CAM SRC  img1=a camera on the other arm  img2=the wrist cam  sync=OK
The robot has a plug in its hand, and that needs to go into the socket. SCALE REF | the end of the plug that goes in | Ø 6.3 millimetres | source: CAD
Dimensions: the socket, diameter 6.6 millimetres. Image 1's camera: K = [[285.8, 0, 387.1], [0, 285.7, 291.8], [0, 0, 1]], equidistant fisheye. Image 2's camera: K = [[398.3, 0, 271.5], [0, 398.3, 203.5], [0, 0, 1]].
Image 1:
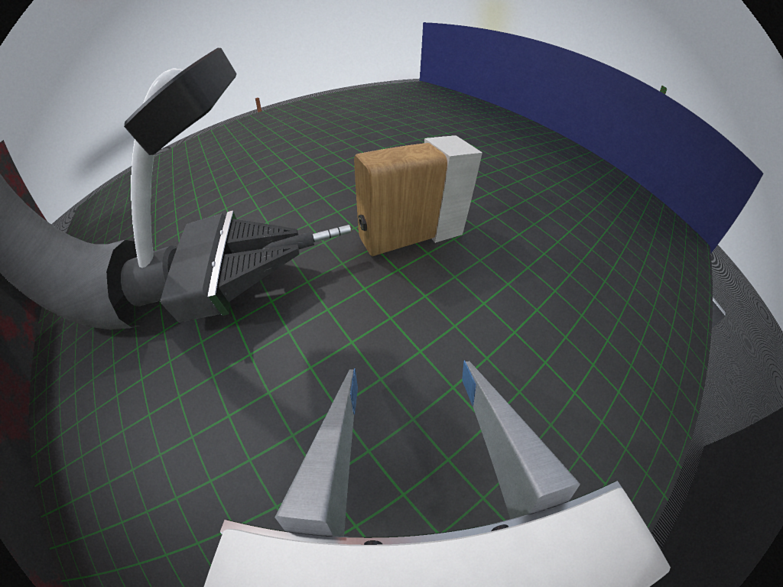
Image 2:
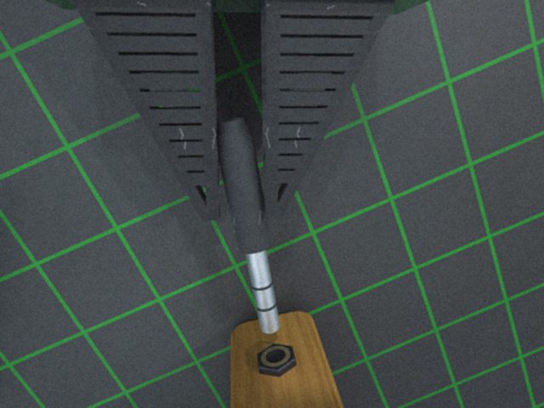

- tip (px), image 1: (350,228)
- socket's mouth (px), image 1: (361,223)
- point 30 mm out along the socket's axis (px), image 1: (323,234)
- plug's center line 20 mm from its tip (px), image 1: (325,235)
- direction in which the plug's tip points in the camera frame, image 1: [0.92, -0.29, 0.27]
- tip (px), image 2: (270,329)
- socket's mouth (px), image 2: (275,355)
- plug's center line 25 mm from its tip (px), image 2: (257,260)
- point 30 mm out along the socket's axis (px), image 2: (257,273)
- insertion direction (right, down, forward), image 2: [0.19, 0.93, 0.31]
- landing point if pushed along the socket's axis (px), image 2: (275,350)
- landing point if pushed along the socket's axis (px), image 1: (361,225)
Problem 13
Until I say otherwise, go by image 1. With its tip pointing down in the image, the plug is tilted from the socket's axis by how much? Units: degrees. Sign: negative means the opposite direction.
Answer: 2
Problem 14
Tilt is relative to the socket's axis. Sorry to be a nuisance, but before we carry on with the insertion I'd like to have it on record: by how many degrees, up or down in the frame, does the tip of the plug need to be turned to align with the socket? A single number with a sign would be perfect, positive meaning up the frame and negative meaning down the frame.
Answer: +2°
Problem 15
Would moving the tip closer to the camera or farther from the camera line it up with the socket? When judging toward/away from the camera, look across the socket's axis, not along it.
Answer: closer
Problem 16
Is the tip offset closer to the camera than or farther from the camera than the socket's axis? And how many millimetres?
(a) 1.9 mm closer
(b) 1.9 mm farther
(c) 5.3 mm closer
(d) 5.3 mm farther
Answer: b
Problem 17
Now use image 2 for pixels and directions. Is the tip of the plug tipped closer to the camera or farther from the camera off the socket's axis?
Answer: farther
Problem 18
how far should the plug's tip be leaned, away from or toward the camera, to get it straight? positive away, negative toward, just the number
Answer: -2°
